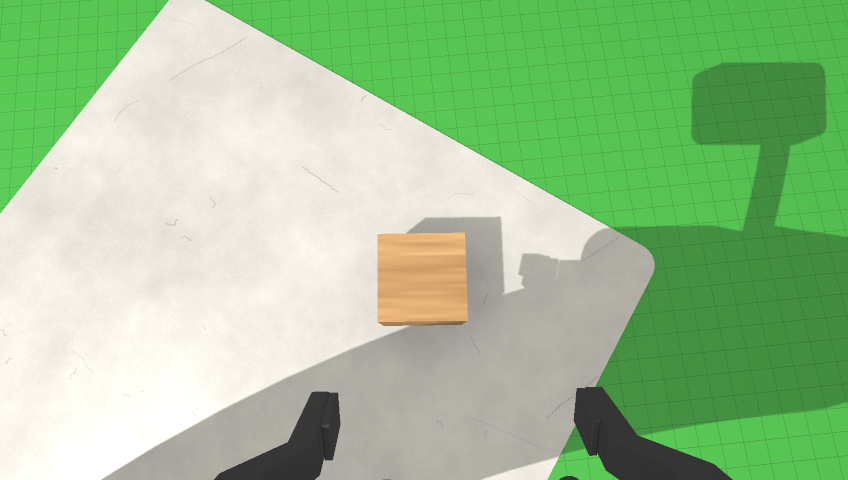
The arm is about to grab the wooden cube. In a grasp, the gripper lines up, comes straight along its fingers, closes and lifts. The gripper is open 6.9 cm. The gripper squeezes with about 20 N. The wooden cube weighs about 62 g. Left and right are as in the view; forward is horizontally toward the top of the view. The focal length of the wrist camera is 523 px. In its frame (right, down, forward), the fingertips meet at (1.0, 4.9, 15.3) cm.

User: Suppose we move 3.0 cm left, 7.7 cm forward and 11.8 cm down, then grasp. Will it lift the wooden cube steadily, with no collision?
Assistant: No.

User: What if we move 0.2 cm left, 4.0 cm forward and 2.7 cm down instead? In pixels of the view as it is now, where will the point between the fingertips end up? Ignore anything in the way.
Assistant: (443, 281)

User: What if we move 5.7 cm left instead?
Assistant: (263, 406)

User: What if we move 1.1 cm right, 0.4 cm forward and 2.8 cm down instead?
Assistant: (482, 386)

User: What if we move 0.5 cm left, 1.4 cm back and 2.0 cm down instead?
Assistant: (439, 444)

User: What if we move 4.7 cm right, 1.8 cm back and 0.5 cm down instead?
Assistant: (617, 469)

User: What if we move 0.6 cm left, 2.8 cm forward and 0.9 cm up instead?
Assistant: (436, 307)
